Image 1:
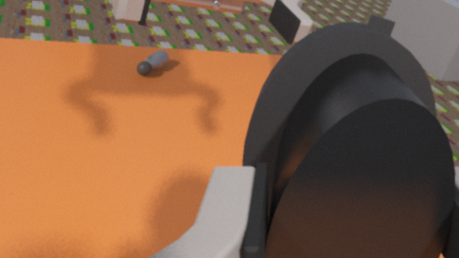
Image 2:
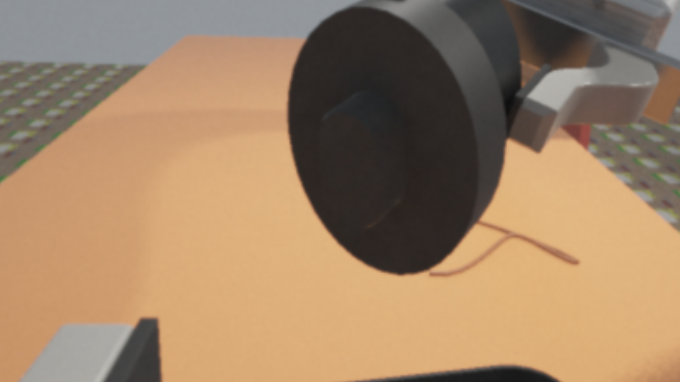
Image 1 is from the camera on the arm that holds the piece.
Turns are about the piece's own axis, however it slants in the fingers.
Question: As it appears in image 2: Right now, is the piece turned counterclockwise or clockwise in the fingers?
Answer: Counterclockwise
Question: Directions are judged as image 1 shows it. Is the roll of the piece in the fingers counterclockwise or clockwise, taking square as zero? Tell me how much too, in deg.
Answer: 18° clockwise
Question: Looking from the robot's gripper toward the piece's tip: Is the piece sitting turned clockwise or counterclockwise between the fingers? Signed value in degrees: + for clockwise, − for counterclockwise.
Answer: 18
